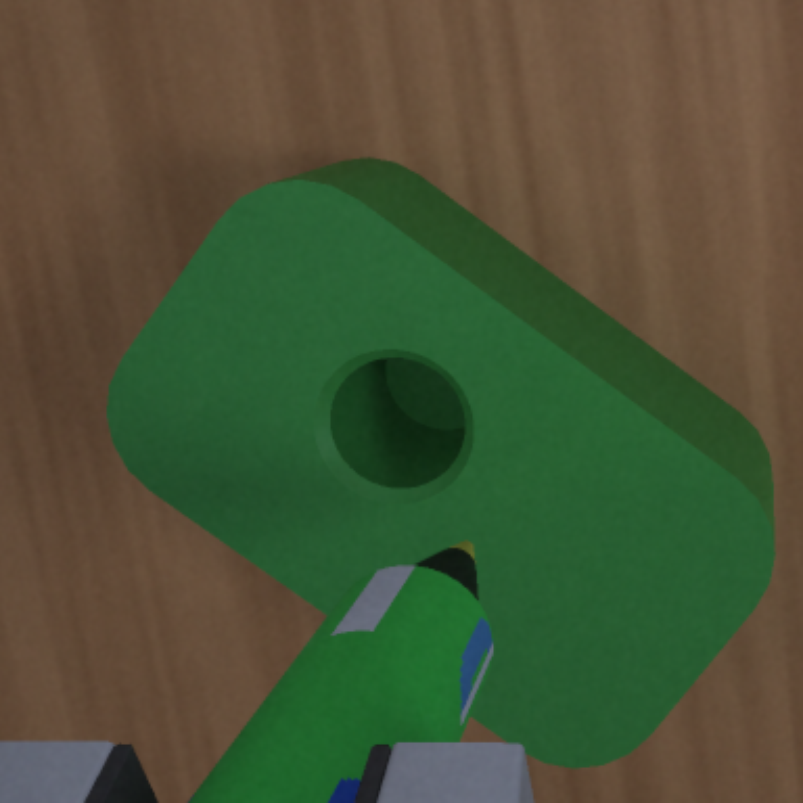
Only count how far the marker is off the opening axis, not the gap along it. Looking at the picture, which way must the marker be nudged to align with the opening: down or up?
Up

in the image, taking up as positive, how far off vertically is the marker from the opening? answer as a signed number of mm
-8.5 mm

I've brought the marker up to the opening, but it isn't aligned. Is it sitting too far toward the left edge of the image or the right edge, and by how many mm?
The right edge, 11.4 mm

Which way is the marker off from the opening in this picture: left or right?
right

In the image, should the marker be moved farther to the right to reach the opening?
No
